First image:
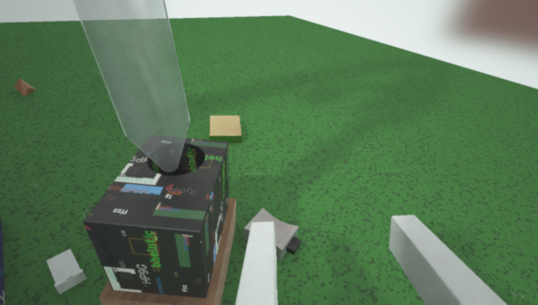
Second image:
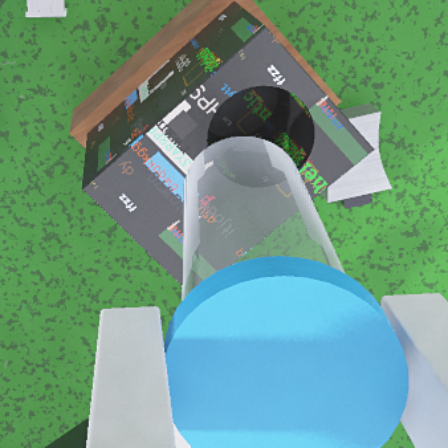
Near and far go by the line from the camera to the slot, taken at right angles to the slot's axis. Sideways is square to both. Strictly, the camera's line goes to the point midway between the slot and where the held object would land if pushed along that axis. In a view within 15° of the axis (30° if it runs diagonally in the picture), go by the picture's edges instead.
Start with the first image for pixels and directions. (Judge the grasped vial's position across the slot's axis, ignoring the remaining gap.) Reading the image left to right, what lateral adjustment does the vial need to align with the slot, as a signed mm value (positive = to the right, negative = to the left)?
+3.8 mm
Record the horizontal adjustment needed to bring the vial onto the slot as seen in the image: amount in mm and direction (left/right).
3.8 mm right
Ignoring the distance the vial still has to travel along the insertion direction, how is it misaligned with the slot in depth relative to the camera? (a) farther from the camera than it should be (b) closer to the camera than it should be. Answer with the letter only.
b
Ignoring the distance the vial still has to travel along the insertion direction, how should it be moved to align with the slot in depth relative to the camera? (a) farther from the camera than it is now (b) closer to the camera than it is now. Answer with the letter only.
a
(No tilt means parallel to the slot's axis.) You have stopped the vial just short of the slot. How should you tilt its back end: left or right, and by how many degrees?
Right, 5.9°
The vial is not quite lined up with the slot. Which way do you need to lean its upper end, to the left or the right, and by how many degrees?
To the right, 5.9°
